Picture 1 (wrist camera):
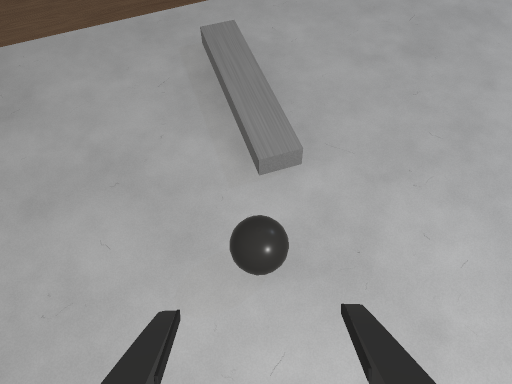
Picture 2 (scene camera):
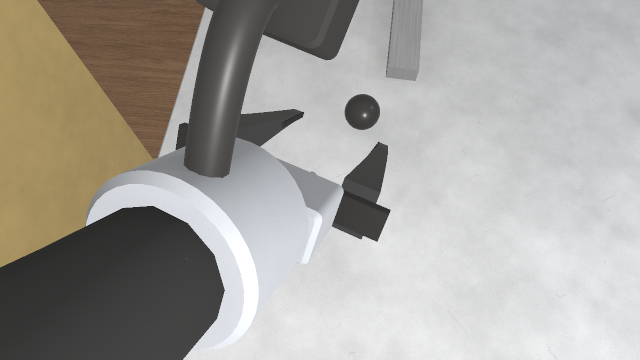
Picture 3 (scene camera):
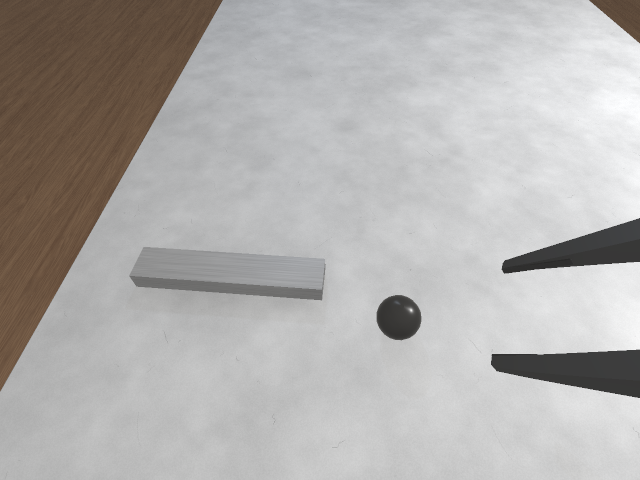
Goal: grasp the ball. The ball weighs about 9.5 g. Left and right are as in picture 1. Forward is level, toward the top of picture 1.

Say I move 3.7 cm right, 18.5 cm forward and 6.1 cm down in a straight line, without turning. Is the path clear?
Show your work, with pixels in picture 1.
Path of the gripper's tip: (260, 311) to (310, 98)
Height above the table: 6.0 cm to -0.2 cm
After 14.0 cm, a finger hits the solid steel bar at (254, 139).
Answer: No
